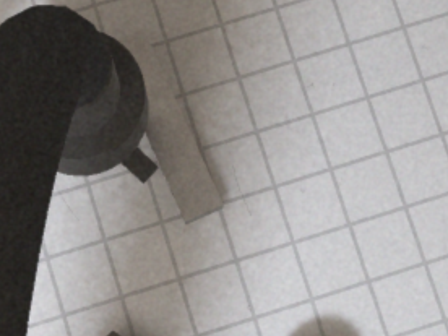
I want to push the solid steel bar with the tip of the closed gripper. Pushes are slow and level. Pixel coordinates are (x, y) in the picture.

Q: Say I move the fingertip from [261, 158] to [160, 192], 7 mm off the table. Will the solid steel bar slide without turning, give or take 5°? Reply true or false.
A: false

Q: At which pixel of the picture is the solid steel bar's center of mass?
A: [164, 126]

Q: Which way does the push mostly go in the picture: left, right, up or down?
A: left
